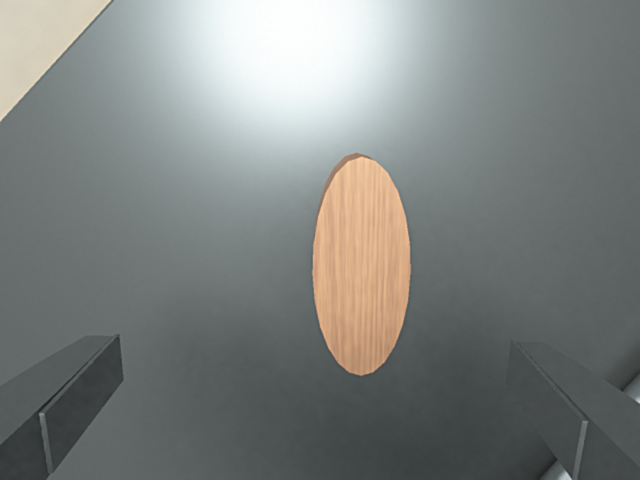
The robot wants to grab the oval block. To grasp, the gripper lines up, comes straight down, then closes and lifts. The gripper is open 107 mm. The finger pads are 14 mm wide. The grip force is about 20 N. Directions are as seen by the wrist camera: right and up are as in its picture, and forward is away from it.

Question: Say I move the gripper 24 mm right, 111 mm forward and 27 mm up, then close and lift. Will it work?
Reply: Yes.

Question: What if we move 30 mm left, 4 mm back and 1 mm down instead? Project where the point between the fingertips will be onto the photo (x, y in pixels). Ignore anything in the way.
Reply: (203, 365)

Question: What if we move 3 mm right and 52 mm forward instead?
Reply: (323, 325)

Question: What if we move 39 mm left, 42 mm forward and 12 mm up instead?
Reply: (211, 296)

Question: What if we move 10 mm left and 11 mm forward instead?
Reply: (283, 350)

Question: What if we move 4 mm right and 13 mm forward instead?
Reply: (329, 348)

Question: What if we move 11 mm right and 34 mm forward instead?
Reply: (347, 334)

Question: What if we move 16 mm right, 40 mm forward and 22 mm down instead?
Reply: (360, 391)

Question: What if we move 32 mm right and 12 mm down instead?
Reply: (429, 402)
